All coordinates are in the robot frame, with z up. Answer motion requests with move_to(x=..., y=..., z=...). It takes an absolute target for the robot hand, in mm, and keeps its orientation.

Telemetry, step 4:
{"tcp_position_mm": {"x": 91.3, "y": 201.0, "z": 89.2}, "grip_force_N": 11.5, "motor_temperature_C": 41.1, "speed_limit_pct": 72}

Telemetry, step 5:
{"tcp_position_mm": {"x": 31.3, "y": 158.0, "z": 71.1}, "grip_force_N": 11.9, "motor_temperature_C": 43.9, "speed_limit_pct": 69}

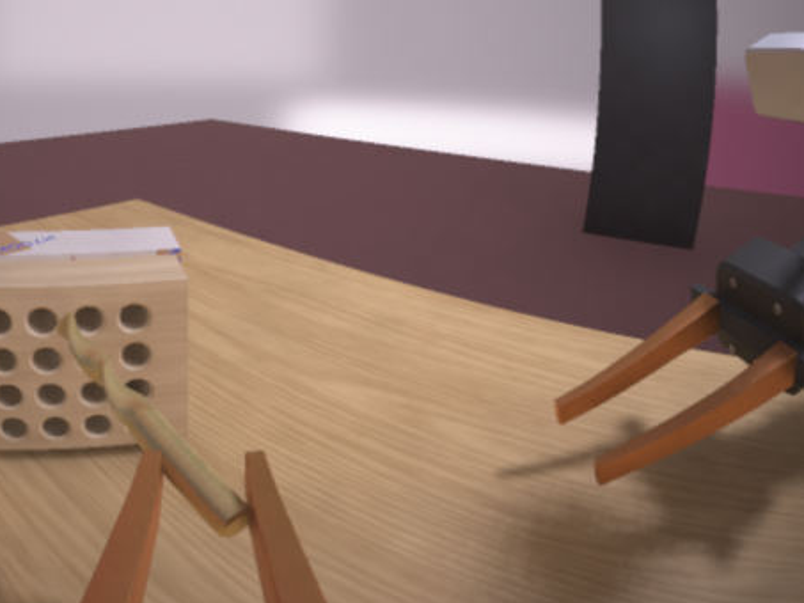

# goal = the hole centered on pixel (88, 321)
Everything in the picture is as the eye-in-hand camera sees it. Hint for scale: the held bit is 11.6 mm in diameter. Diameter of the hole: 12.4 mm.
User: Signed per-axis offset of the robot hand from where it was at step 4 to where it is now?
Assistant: {"x": -60.0, "y": -43.0, "z": -18.1}
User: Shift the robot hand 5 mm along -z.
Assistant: move_to(x=31.3, y=158.0, z=66.1)
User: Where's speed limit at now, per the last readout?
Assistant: 69%
